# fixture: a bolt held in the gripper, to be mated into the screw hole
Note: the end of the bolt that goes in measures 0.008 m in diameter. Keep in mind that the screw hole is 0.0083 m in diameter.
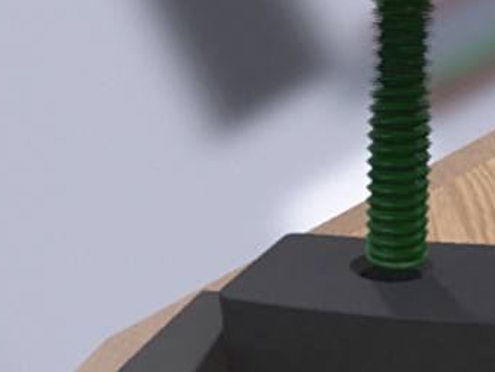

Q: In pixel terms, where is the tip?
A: [396, 258]

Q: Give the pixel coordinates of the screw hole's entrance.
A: [391, 265]

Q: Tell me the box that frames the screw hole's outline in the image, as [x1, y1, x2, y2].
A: [360, 254, 423, 278]

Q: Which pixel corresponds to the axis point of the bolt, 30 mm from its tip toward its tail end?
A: [403, 12]

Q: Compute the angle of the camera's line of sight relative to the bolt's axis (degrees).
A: 67 degrees

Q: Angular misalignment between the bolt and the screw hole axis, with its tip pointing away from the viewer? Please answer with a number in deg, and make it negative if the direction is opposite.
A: 2

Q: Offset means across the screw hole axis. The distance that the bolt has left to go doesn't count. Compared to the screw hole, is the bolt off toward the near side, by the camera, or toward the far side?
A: Toward the near side, 1.5 mm.

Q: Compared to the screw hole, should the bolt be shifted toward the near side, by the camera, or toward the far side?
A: Toward the far side, 1.5 mm.

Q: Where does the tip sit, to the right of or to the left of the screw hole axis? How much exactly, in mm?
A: Right, 0.6 mm
